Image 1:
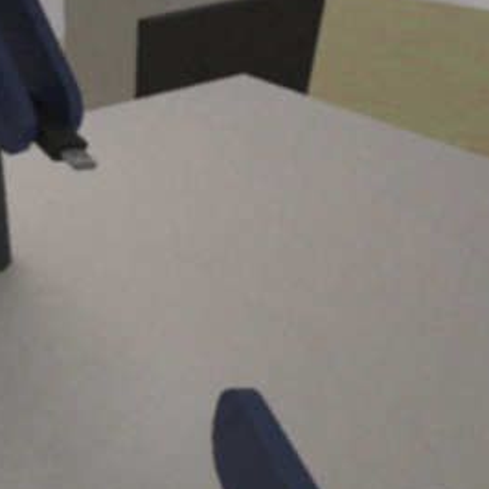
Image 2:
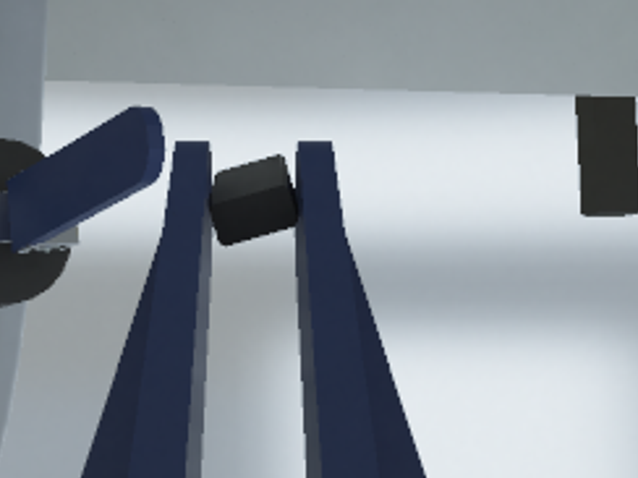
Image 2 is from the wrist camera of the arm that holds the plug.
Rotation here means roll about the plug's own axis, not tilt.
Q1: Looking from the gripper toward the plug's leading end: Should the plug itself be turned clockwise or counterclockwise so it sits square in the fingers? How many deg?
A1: Clockwise, 16 degrees
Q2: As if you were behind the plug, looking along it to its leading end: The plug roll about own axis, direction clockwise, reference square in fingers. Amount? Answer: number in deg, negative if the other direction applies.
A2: -16
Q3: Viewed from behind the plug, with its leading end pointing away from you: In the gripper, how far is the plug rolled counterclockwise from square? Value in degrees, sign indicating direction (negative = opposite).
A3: 16
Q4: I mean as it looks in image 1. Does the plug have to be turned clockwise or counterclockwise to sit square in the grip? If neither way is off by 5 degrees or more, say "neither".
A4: Counterclockwise
